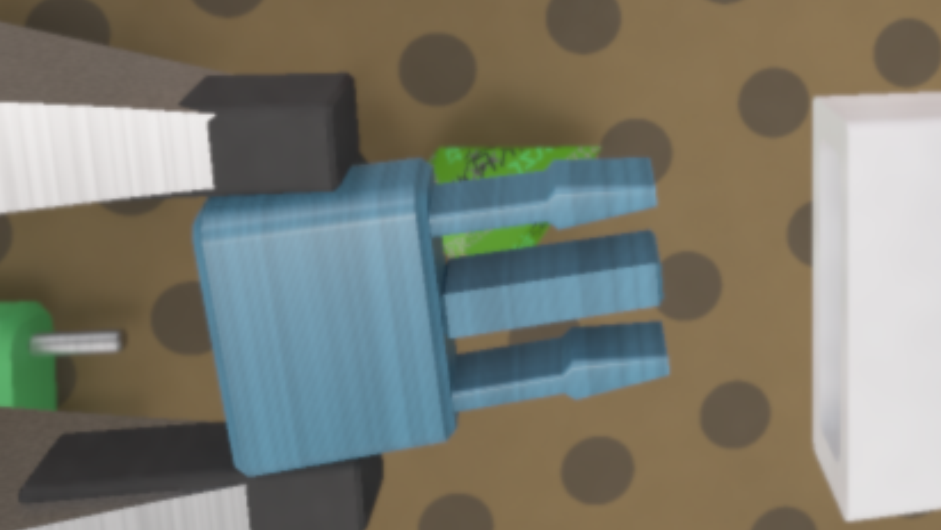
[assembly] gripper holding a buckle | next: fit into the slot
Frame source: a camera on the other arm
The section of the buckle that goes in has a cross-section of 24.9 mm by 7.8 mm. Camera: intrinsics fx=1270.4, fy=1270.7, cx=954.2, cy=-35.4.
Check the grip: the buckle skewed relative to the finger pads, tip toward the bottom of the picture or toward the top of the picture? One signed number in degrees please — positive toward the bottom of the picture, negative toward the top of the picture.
-3
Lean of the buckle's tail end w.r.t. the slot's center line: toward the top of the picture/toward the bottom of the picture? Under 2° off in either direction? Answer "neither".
Down
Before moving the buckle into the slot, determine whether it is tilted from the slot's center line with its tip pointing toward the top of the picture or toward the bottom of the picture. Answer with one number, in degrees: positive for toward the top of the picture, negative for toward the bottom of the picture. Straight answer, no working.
4
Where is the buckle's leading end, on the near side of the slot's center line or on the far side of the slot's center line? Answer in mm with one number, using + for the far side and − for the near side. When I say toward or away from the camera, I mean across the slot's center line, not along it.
32.6
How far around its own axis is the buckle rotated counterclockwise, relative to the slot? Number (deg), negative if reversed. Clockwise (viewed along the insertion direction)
-13
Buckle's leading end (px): (659, 266)
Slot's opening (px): (829, 297)
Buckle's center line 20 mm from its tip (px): (461, 295)
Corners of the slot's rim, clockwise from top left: (819, 136), (840, 155), (840, 470), (819, 427)
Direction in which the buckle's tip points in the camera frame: [0.95, -0.08, 0.29]
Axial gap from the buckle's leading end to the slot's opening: 12.3 mm
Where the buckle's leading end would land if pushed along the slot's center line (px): (773, 257)
